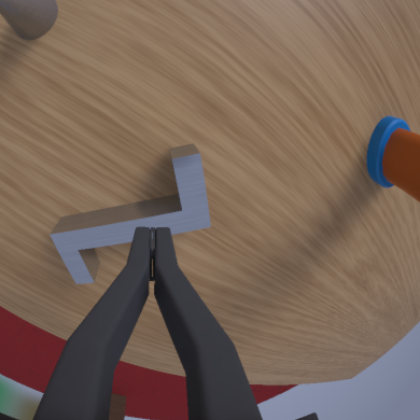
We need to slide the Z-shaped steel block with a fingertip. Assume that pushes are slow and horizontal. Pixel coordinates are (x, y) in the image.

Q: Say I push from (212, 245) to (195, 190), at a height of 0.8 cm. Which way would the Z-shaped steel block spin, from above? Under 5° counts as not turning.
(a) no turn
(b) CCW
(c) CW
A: b
